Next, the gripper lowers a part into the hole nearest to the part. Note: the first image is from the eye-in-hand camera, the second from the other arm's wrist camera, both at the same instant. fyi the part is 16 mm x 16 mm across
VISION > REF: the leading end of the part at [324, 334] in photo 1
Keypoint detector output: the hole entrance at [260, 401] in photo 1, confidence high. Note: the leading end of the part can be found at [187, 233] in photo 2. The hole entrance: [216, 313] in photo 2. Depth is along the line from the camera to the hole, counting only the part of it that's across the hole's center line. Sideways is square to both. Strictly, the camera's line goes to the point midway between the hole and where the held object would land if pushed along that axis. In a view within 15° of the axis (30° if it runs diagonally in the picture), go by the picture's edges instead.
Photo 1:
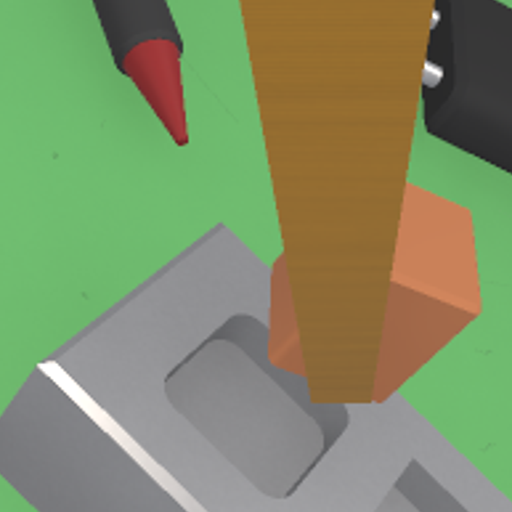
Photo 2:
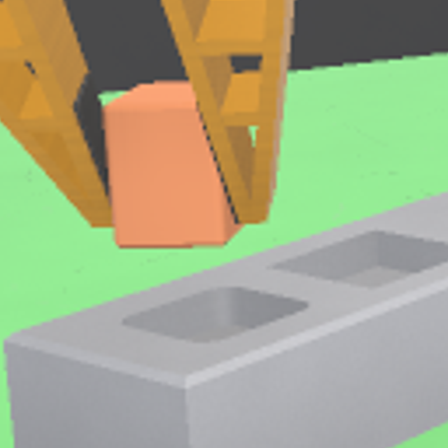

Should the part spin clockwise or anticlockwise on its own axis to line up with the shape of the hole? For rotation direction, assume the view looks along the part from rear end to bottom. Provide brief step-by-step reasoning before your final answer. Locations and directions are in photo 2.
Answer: Across its bottom, its midline runs from [137, 235] to [237, 232]
Matched to the hole, that would run from [154, 227] to [221, 240]
So it's rolled about 33° anticlockwise
Answer: Clockwise
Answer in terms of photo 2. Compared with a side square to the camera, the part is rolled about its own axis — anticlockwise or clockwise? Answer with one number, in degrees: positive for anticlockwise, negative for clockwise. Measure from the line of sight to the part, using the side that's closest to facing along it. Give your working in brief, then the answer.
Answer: Across its bottom, its midline runs from [137, 235] to [237, 232]
Square to the camera, that would run from [134, 239] to [239, 228]
So it's rolled about 19° clockwise
Answer: -19
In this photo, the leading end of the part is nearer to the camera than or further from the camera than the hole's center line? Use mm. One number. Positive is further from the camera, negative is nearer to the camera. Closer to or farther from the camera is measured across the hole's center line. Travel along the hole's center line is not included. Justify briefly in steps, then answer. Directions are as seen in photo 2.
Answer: Photo 2: bottom at [187, 233], hole at [216, 313]
Photo 1: bottom at [324, 334], hole at [260, 401]
Let g be the gap along the axis, d the offset away from photo 2's camera, and s the offset to the right in photo 2
s ≈ -3.0 mm
In photo 2 it looks 11.8 mm out along the axis: 0.96 g + 0.29 d = 11.8
In photo 1 it looks -0.1 mm across the axis (right is positive): 0.62 d + 0.79 s = -0.1
Solving: g = 11.2 mm, d = 3.7 mm
Answer: 3.7
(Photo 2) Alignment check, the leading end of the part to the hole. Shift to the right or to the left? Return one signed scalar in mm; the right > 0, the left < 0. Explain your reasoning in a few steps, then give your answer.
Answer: Bottom at [187, 233], hole at [216, 313]
Gap along the axis ≈ 11.2 mm
Pushed straight in, it lands at [193, 308]
Its miss has a component of 21.9 px to the left
Scale that way ≈ 7.24 px/mm
Offset = 21.9 / 7.24 = 3.0 mm
Answer: 3.0
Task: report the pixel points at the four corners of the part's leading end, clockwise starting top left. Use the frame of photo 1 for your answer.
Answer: [274, 269], [373, 307], [376, 401], [270, 364]
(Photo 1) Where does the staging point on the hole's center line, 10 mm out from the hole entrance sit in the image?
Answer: [301, 359]
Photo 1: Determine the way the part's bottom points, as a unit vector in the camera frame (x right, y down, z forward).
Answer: [-0.52, 0.57, 0.63]
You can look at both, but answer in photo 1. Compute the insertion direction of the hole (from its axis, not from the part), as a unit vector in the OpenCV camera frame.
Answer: [-0.52, 0.57, 0.63]
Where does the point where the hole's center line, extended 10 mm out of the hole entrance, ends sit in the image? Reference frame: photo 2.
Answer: [210, 246]
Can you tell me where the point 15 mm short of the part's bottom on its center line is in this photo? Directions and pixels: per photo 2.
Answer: [178, 132]
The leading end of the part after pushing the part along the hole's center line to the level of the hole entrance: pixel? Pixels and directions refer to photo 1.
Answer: [279, 381]
